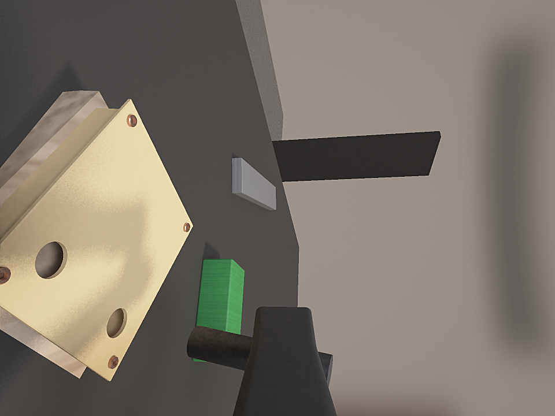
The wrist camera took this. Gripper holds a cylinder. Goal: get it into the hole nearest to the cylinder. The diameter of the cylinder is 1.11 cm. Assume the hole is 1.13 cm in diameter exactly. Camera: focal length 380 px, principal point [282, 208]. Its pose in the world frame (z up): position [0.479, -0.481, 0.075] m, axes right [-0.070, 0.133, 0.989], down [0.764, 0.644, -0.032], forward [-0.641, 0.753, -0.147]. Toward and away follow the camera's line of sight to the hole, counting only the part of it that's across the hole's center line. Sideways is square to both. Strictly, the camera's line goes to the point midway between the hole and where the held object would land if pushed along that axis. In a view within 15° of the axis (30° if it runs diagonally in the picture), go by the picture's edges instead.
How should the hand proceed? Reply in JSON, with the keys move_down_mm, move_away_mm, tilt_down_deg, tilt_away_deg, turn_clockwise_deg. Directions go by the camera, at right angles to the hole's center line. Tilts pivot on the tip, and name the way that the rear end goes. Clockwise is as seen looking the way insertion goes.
{"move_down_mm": 0.0, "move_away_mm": 0.0, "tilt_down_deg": 0, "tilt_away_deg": 0, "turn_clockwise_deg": 0}

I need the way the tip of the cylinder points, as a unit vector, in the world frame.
[-0.19, 0.01, -0.98]

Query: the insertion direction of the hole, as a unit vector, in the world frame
[-0.20, 0.00, -0.98]

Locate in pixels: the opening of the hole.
[117, 322]

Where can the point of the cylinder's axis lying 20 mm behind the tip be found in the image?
[246, 353]

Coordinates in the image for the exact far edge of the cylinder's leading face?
[200, 342]

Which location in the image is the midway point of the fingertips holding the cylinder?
[282, 348]

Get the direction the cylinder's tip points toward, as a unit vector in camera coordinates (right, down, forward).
[-0.96, -0.11, 0.27]

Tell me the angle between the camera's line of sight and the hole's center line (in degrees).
54.7

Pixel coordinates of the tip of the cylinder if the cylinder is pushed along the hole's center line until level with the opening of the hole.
[117, 323]

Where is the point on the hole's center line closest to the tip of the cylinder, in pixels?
[194, 341]

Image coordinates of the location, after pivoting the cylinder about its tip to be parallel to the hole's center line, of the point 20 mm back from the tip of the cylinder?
[246, 353]

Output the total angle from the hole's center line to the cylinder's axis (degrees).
0.1
